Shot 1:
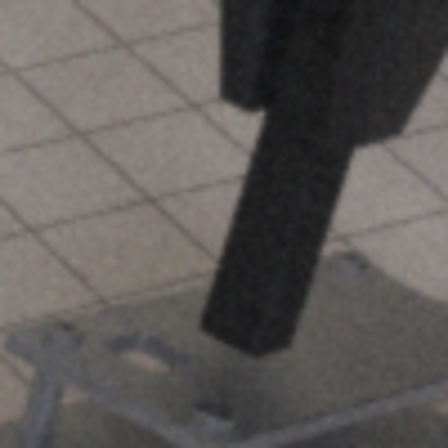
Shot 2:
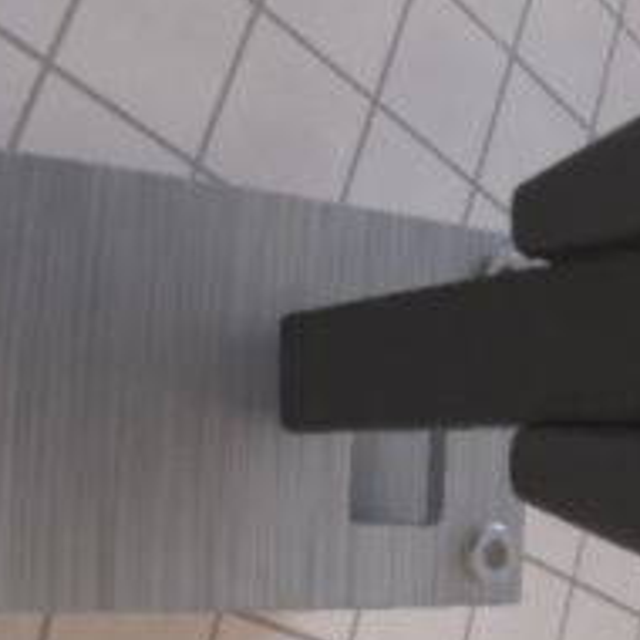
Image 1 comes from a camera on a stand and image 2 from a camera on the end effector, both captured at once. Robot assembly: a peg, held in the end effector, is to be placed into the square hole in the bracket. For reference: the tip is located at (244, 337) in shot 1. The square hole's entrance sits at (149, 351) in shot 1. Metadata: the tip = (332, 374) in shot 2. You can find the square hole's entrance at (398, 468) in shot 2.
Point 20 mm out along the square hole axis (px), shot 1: (185, 224)
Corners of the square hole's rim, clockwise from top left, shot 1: (97, 341), (143, 330), (202, 361), (156, 373)
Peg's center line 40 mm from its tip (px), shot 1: (326, 79)
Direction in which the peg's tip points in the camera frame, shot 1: [-0.24, 0.81, 0.53]
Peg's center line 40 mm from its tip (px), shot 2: (632, 342)
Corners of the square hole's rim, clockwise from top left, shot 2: (352, 408), (448, 415), (443, 526), (347, 525)
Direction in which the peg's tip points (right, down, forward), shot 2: [-0.64, 0.03, 0.77]
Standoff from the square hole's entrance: 4 mm
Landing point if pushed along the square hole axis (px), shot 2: (309, 375)
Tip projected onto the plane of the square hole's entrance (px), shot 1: (236, 364)
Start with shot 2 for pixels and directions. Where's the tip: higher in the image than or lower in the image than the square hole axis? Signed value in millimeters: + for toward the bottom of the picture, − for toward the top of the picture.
-9
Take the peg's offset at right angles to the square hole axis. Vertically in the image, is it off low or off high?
High
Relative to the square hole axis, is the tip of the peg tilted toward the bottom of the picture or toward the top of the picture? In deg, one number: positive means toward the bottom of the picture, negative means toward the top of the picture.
1
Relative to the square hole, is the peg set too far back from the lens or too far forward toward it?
Too far forward toward the lens, 10 mm.
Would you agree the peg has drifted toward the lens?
Yes
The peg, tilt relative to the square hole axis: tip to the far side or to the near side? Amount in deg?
0°
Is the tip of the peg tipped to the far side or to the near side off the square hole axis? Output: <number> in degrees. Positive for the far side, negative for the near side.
0
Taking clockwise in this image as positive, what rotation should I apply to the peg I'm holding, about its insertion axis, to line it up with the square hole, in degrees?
+3°
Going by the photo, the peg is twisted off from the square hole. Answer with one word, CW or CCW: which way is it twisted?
CCW
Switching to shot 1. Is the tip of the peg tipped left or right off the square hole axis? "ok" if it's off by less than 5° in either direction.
ok
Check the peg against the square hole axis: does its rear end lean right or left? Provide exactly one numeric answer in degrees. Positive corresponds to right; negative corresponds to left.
1
